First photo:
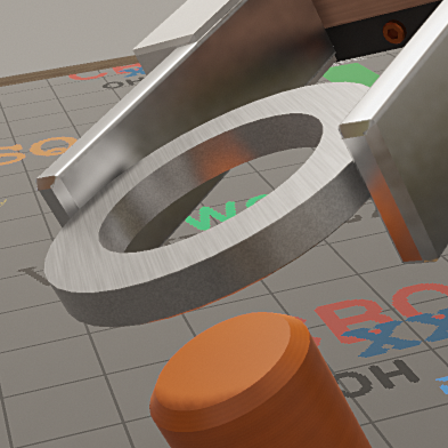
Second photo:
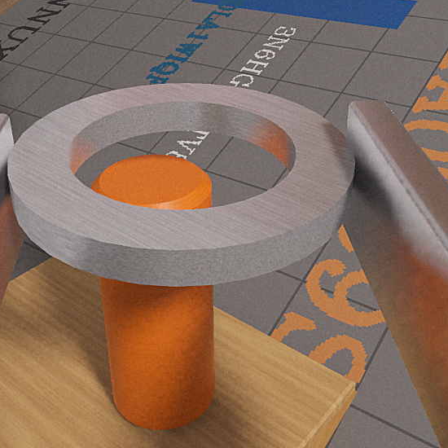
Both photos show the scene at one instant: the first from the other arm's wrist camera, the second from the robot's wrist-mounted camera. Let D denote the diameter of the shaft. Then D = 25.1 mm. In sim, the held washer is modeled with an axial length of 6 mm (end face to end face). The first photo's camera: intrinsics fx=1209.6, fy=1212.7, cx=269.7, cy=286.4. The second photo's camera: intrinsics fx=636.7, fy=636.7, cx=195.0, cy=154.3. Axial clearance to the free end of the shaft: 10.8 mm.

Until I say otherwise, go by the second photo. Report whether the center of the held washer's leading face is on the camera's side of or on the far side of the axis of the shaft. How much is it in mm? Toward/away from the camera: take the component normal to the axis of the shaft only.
21.0 mm to the camera's side

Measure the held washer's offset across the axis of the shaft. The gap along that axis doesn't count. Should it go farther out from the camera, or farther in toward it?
Farther out from the camera, 21.0 mm.

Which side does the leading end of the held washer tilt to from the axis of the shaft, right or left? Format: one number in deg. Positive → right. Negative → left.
-1

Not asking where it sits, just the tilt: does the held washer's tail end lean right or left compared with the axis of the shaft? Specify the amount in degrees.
1° right

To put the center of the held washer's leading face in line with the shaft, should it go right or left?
Left

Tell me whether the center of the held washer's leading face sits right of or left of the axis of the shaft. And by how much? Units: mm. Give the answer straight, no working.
5.9 mm right

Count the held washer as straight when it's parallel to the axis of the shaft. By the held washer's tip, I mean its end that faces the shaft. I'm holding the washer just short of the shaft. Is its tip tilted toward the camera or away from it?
Away from the camera.

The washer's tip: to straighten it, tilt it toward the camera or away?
Toward, by 2°.

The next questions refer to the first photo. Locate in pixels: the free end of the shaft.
(222,359)

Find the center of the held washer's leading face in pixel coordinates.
(227,214)

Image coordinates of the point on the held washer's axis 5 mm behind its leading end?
(212,186)

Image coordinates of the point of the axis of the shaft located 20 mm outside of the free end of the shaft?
(154,244)

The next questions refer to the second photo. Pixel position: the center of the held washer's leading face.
(182,179)

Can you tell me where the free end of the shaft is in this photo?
(150,177)

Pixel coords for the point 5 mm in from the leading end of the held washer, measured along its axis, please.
(182,153)

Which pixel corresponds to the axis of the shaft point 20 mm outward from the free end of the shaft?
(144,85)

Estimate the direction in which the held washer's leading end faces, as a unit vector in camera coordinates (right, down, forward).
[0.00, 0.88, 0.48]

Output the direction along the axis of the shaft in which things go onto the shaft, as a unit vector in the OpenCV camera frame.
[0.02, 0.89, 0.45]

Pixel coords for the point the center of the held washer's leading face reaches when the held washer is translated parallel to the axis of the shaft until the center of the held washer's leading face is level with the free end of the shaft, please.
(184,233)

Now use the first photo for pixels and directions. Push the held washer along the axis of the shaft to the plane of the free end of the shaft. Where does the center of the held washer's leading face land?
(259,271)
